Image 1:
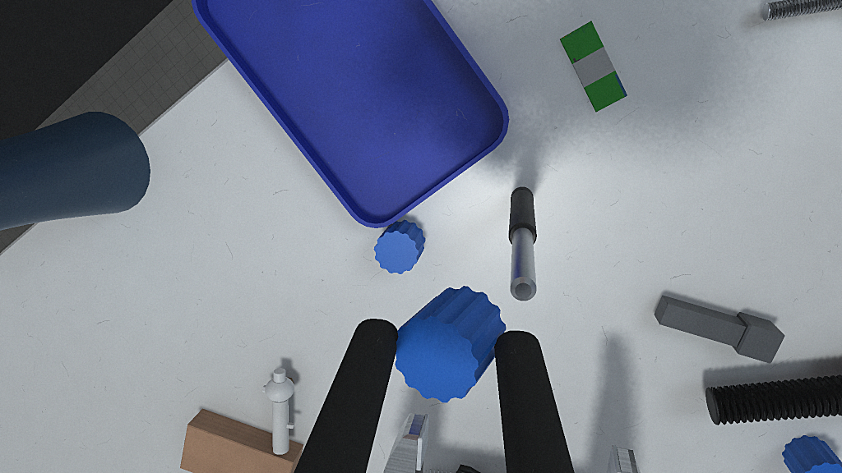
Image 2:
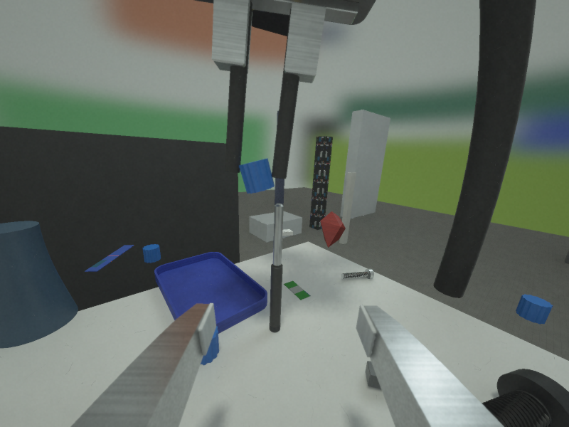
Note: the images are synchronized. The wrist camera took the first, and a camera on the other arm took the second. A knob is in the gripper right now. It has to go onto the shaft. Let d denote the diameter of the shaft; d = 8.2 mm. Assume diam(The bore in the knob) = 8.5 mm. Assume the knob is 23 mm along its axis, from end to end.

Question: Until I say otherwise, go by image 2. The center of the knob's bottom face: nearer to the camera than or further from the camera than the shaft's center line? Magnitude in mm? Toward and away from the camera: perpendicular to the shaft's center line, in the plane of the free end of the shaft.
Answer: nearer, 6.5 mm
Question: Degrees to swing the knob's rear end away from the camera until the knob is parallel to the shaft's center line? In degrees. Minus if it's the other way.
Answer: 0
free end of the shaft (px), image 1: (523, 290)
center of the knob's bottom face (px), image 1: (466, 324)
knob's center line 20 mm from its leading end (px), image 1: (439, 354)
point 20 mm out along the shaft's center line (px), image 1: (523, 317)
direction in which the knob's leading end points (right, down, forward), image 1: [0.43, -0.25, 0.87]
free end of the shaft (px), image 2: (279, 204)
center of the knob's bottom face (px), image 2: (260, 189)
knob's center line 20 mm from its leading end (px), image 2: (254, 165)
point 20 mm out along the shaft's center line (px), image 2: (279, 181)
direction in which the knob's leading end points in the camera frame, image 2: [0.23, 0.93, 0.28]
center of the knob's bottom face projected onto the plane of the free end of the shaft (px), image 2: (260, 205)
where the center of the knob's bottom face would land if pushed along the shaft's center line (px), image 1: (470, 306)
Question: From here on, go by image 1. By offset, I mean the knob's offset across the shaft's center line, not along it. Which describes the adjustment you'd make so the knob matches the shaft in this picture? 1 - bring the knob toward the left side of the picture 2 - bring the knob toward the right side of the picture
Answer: 2
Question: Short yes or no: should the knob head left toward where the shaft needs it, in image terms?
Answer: No
